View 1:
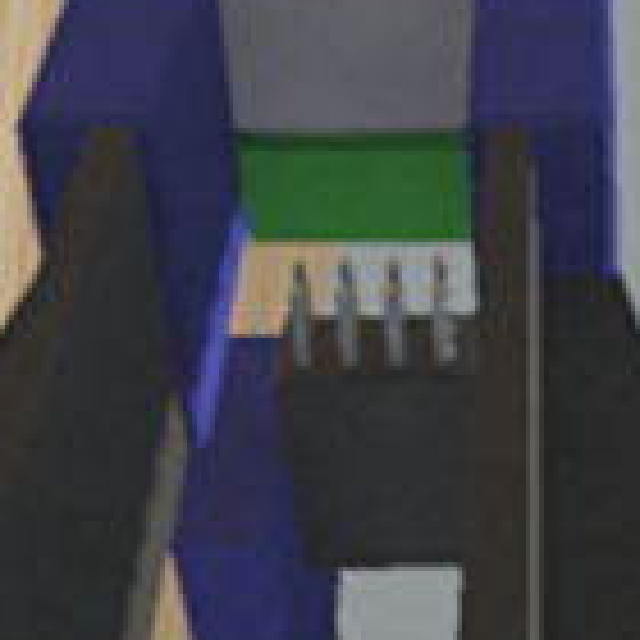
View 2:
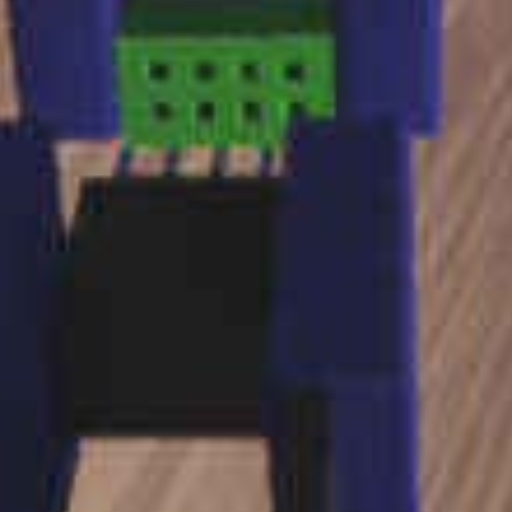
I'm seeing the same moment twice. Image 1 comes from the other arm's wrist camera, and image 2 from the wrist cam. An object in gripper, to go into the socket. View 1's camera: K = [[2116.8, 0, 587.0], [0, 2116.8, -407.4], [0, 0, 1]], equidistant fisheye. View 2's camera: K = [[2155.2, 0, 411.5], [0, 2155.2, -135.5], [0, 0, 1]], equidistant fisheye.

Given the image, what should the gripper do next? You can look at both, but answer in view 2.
Move the object 0.8 mm right and 2.6 mm closer to the camera. Then slide it straight in.

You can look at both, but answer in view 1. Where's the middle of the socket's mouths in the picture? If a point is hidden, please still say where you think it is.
(375, 202)

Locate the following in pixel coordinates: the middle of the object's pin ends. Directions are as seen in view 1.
(367, 275)

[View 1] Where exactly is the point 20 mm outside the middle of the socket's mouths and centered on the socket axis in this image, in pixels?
(394, 410)

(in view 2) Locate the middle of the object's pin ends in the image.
(199, 173)

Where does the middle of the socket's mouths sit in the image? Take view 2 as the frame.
(225, 92)

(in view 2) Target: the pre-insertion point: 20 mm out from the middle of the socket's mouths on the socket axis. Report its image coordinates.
(200, 226)

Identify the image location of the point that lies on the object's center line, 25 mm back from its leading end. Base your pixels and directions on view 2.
(169, 365)

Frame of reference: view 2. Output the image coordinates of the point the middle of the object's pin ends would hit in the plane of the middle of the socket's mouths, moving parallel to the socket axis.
(209, 119)

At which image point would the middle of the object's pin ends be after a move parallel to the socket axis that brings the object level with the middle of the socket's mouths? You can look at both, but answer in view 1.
(358, 182)

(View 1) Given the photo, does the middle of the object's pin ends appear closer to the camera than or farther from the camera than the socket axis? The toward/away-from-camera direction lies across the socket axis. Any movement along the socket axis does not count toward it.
farther

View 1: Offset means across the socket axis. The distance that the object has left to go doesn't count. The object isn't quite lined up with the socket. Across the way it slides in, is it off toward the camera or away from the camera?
away
